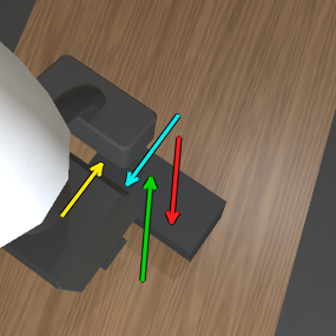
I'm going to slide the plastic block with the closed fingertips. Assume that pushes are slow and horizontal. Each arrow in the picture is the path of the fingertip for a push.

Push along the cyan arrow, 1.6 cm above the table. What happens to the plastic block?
It slides, and turns counterclockwise by about 25° (seen from above).
